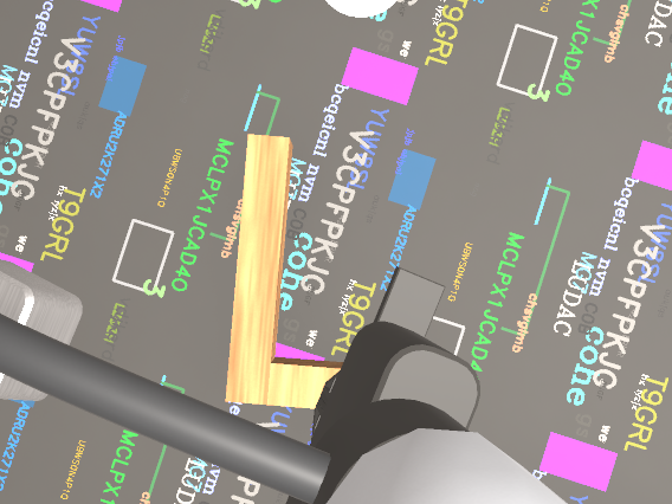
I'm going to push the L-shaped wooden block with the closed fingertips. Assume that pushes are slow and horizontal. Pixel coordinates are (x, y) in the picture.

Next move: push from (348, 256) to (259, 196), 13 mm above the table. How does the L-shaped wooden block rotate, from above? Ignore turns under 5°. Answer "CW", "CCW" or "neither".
CCW
